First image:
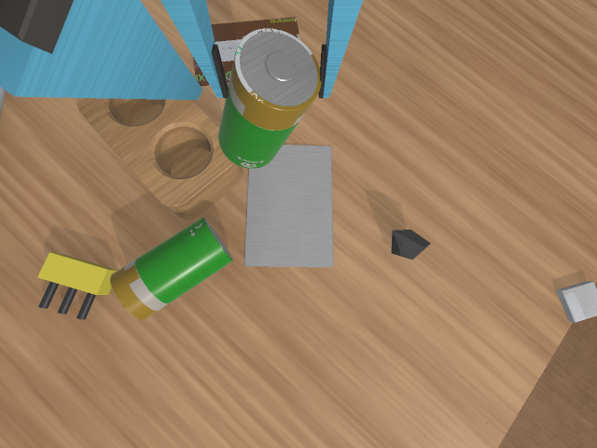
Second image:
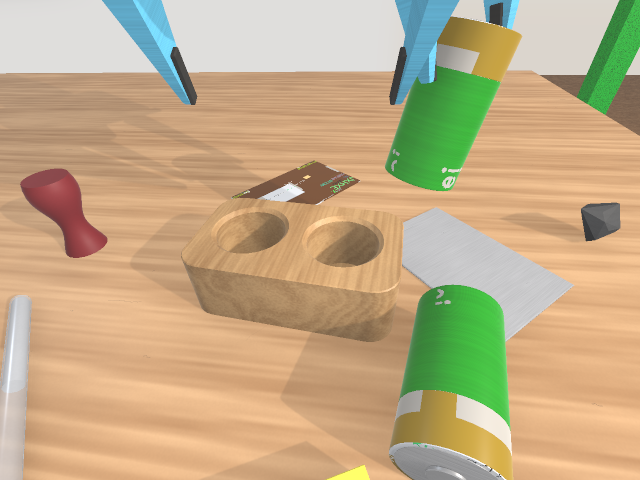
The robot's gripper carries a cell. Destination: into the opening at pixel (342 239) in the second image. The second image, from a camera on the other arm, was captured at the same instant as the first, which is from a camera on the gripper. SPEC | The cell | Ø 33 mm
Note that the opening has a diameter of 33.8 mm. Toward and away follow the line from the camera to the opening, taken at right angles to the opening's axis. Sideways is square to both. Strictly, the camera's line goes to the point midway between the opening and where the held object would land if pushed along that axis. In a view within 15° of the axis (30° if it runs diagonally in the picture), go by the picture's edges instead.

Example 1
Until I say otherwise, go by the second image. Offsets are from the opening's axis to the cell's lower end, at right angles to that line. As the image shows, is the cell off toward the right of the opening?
Yes

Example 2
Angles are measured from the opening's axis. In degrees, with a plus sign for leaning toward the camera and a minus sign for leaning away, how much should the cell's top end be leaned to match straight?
+10°

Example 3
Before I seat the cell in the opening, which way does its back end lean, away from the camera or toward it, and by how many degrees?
Away from the camera, by 10 degrees.

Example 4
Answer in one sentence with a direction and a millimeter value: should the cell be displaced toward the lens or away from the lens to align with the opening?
It should be displaced 28.3 mm toward the lens.

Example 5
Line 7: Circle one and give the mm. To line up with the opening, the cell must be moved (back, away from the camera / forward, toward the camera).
Forward, toward the camera, 28.3 mm

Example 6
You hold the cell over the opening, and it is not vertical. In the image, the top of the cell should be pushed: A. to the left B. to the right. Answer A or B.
A

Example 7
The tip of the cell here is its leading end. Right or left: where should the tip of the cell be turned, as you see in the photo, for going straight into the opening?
right

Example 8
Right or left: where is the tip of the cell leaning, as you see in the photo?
left
